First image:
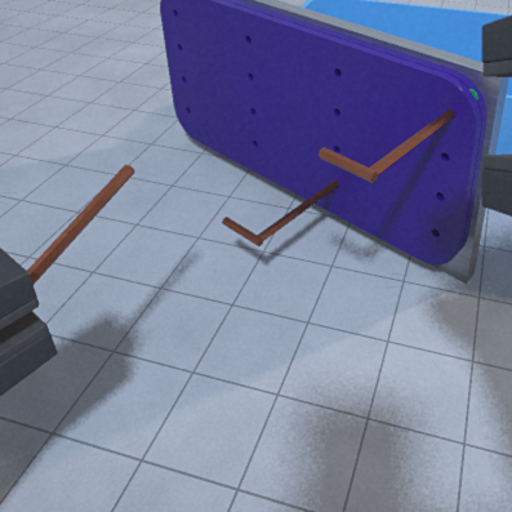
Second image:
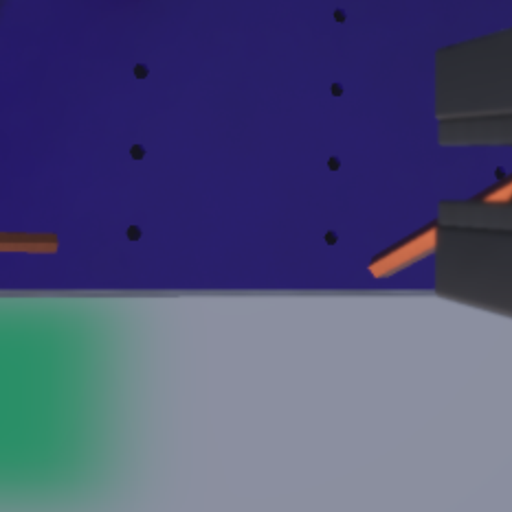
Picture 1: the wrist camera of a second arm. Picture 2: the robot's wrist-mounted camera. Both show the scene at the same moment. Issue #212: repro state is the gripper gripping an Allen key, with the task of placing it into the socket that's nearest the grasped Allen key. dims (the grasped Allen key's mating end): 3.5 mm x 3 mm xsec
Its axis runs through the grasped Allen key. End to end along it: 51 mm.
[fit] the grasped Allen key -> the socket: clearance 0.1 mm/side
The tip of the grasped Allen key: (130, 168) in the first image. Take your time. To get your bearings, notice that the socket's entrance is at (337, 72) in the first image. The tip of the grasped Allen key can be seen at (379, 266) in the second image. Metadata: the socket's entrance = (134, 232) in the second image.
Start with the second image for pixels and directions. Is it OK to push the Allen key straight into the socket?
Not yet. Swing the Allen key's tail end 15° down in the image and 14° away from the camera, pivoting on its tip. Turn it 3° clockwise, as seen from its tail end. Move the Allen key 4 mm towards the camera. Then push it straight in.
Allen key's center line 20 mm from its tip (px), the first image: (78, 225)
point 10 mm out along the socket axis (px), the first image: (320, 81)
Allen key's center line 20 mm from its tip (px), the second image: (439, 233)
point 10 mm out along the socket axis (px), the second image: (152, 235)
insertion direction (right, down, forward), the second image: [-0.43, 0.00, 0.90]
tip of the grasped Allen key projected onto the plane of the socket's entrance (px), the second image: (149, 235)
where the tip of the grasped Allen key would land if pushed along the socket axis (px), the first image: (330, 69)

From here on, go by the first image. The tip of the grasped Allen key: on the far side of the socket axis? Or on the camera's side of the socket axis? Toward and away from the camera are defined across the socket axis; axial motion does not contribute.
far side

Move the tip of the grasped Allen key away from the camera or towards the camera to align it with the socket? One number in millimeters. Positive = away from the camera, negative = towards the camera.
-3

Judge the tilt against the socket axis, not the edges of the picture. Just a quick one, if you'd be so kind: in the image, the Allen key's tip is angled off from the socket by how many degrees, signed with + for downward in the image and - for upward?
-21°
